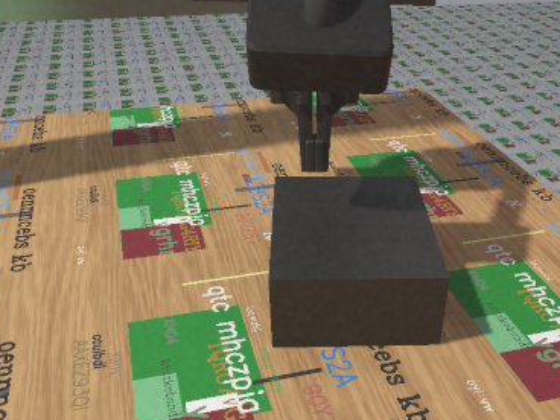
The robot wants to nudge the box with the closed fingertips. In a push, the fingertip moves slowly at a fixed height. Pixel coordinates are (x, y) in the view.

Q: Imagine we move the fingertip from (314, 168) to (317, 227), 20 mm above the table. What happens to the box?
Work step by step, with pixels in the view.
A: In the view, it goes mostly down.
The center of mass is at (350, 253).
The push's line passes left of the center of mass.
Pushing down, left of the center of mass, turns it counterclockwise.
Answer: It slides, and turns counterclockwise by about 10° (seen from above).
